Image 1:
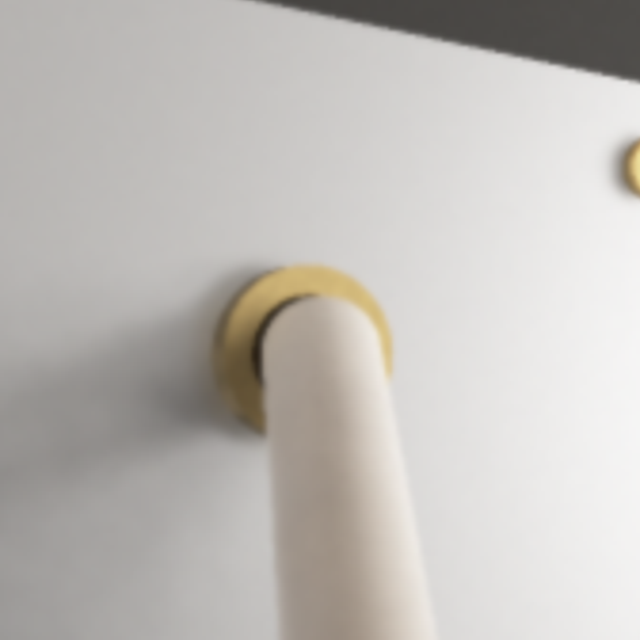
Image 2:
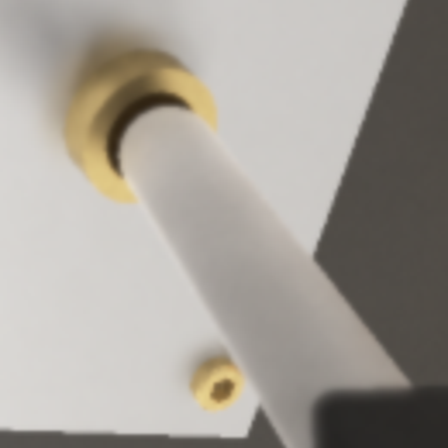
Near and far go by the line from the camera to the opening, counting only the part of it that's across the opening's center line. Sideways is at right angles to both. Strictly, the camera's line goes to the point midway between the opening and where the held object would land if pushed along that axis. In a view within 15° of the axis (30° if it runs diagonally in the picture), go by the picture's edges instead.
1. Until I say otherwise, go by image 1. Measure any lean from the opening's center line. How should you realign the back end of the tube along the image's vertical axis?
Tilt it up
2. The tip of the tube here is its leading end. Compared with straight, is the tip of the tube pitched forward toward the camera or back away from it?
The tip is pitched back away from the camera.
